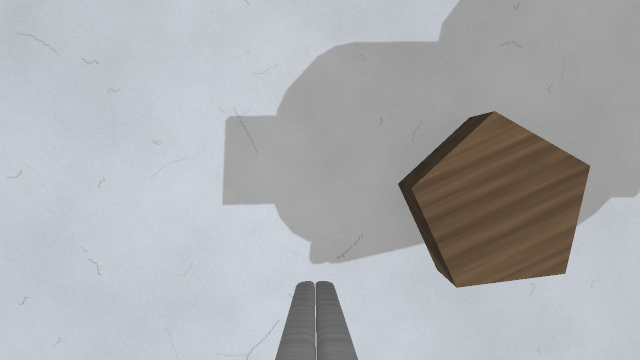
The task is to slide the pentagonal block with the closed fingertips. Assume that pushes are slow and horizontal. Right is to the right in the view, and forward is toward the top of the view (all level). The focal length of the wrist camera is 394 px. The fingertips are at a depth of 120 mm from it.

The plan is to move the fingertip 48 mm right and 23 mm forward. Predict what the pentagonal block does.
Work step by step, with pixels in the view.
The push goes from (315, 288) to (474, 212).
In the view, it goes mostly right.
The center of mass is at (489, 202). Projected to the push's height, it's at (496, 203).
The push's line passes through the center of mass.
Pushing right, through the center of mass, slides it with almost no turn.
Answer: It slides along with almost no turn.

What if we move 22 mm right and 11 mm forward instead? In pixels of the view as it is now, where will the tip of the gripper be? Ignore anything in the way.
(387, 251)
